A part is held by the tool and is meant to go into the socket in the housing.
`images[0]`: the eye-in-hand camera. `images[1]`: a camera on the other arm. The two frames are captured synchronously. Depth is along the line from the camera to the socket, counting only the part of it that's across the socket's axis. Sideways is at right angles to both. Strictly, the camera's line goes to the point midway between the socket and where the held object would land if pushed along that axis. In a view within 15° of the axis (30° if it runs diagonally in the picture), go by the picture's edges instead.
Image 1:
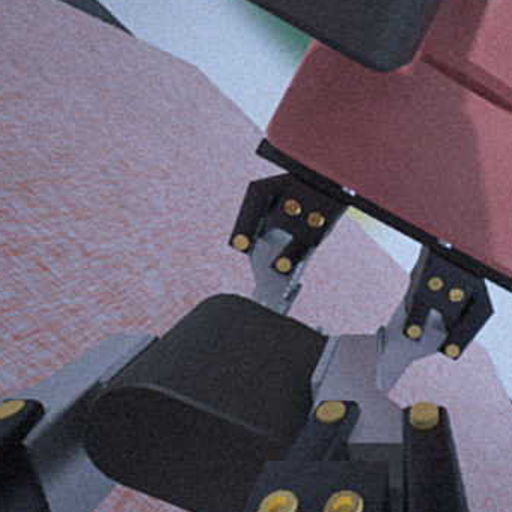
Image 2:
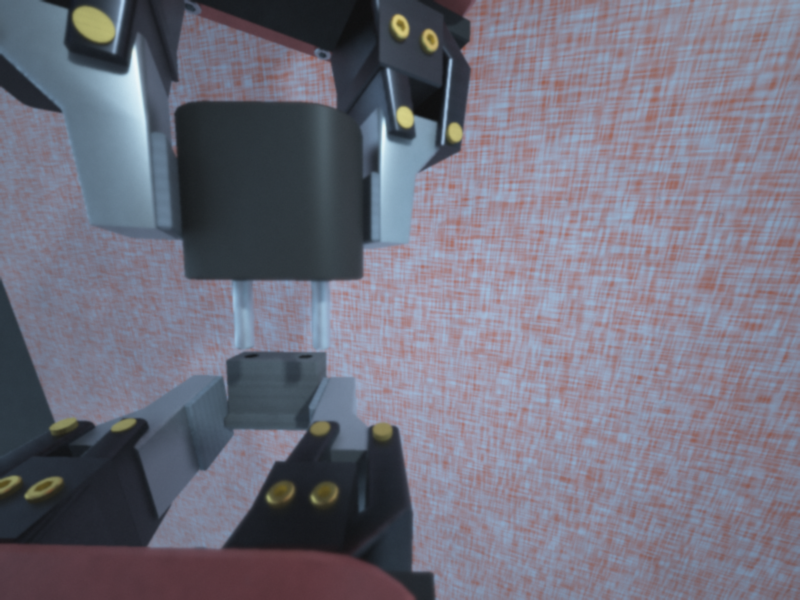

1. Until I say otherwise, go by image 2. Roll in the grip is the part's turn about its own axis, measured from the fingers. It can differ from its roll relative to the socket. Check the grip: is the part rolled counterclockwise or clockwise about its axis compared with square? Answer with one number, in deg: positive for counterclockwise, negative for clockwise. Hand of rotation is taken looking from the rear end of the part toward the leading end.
-29

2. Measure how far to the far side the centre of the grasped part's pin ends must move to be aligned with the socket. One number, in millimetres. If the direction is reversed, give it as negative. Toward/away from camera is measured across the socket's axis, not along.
32.3

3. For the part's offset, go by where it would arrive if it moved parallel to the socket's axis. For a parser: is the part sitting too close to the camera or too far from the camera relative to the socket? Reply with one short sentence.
It is too close to the camera.

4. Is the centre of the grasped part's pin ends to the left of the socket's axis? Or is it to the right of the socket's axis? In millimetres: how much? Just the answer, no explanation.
1.4 mm right

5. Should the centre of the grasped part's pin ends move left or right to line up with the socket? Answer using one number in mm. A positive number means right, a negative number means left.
-1.4

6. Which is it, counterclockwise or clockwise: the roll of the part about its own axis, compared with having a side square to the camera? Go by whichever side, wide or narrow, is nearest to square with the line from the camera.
Clockwise

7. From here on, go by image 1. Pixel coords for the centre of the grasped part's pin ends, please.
[288, 317]

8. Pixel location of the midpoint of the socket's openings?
[301, 387]

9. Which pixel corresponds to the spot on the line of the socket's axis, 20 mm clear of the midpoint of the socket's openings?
[280, 432]

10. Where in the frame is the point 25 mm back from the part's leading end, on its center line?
[253, 370]

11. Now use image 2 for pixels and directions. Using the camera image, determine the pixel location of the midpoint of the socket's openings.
[278, 356]

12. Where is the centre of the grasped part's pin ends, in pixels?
[283, 348]

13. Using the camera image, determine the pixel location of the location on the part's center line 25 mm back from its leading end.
[280, 246]

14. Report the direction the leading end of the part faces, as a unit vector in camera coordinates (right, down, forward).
[-0.01, 0.99, 0.10]

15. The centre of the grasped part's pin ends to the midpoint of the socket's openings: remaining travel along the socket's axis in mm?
10.8 mm

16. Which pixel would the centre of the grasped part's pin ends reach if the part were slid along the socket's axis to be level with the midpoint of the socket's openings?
[284, 389]

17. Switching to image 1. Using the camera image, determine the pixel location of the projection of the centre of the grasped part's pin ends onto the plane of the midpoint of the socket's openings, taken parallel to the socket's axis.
[299, 300]
